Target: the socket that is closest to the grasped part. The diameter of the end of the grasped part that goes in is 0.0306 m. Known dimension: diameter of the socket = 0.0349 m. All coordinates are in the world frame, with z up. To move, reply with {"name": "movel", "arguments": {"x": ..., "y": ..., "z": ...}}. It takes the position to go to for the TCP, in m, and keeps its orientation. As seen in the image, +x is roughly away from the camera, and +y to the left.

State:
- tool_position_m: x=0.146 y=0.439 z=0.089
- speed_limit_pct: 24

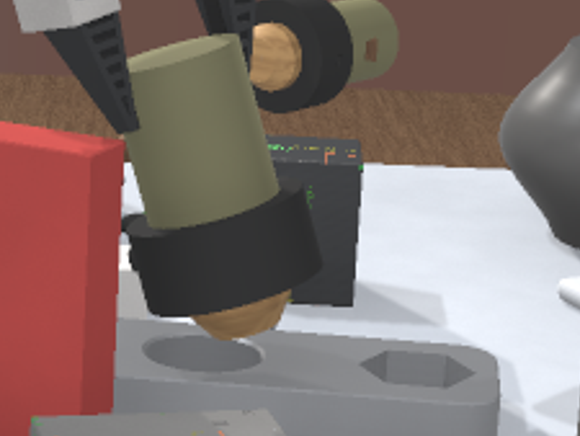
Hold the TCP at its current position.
{"name": "movel", "arguments": {"x": 0.146, "y": 0.439, "z": 0.089}}
